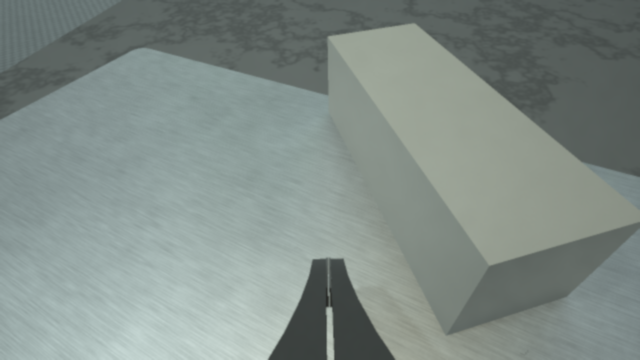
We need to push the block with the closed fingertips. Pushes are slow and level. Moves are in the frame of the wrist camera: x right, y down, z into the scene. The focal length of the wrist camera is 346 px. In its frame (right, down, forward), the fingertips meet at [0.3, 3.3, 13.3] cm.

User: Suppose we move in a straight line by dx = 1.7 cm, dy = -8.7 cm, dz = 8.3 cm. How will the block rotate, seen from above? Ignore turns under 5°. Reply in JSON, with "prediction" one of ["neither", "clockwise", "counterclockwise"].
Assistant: {"prediction": "clockwise"}

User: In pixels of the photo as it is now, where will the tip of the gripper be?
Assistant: [352, 93]
